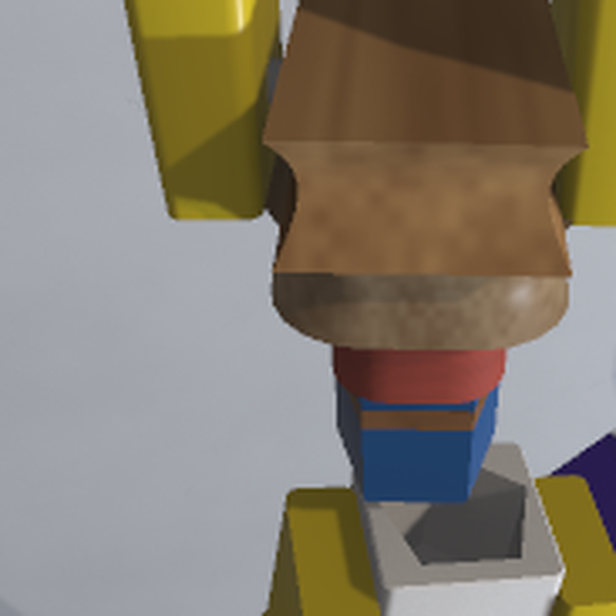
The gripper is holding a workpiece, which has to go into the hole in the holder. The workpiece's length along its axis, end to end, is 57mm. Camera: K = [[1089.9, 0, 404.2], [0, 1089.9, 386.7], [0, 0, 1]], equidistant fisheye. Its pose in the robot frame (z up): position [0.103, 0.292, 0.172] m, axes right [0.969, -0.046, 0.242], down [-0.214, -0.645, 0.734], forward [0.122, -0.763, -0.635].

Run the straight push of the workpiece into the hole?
No. Swing the workpiece's back end 6.3° right and 2.1° away from the camera, pivoting on its tip. Roll it 11.0° counterclockwise, as seen from its back end. Shift the workpiece 6.8 mm right and 0.9 mm toward the camera. Then guide it straight in.

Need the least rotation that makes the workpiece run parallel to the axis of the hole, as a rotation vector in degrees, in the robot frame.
[1, -1, -7]

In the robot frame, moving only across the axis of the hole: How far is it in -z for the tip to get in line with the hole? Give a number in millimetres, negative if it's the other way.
-3.6

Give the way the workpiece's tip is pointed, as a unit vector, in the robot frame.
[-0.09, -0.99, 0.12]
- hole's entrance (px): (457, 509)
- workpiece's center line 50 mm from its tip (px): (423, 109)
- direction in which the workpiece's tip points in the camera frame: [-0.01, 0.75, 0.67]
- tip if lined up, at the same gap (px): (466, 469)
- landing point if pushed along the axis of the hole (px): (408, 494)
